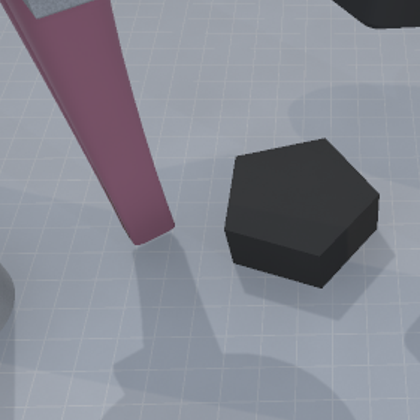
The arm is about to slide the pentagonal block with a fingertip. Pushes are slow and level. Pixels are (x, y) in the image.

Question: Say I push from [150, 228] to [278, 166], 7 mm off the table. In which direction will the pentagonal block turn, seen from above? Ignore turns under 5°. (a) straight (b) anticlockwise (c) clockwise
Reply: c
